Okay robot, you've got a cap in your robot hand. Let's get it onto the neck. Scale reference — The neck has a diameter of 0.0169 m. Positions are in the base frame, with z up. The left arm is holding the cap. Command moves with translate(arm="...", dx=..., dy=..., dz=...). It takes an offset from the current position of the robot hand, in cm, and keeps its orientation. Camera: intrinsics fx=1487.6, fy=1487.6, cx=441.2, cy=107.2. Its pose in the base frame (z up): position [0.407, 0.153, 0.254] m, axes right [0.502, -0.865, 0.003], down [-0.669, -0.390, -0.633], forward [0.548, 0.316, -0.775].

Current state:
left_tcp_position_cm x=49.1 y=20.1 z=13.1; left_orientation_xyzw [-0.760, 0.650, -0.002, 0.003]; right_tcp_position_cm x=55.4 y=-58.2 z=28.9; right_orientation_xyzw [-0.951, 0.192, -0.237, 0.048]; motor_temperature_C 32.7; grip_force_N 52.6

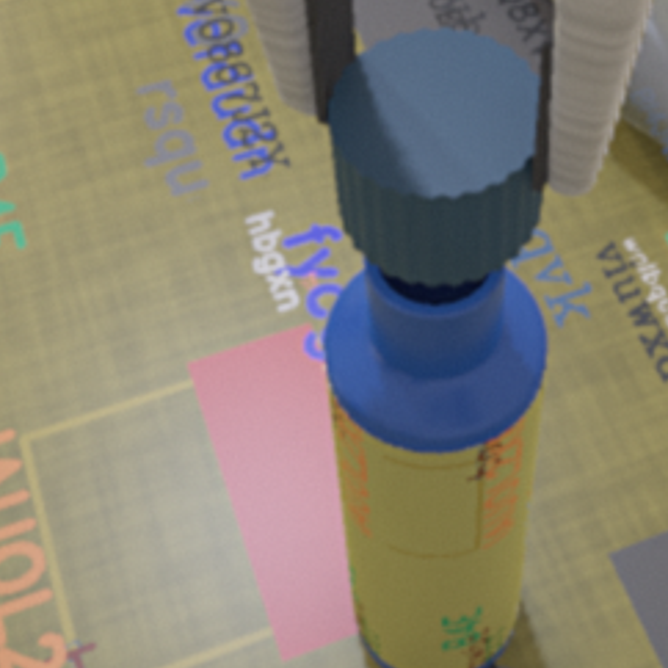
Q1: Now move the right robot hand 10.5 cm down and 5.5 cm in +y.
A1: translate(arm="right", dx=0.0, dy=5.5, dz=-10.5)
